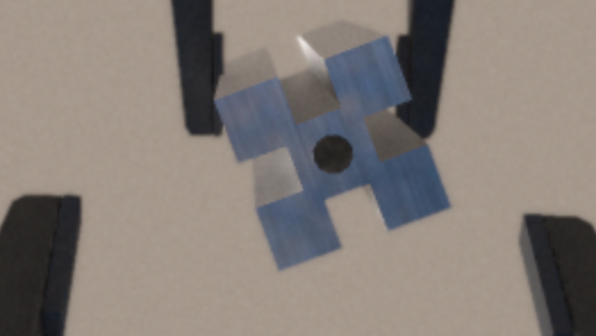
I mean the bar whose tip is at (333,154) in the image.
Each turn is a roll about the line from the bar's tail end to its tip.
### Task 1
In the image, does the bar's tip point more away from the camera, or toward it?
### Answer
Toward
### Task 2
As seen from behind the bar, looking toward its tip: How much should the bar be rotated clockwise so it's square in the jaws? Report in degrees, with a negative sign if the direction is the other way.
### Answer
-21.5
